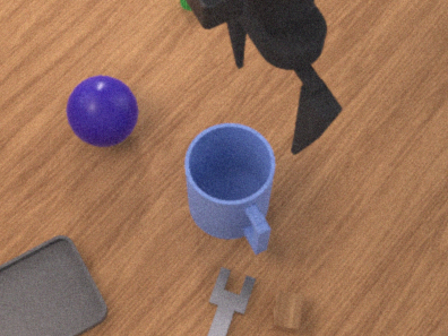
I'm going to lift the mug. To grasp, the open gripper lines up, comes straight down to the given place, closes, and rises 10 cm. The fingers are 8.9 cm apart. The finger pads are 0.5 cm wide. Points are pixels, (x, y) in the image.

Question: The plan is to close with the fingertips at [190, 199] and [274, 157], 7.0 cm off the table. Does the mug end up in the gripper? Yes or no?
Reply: Yes
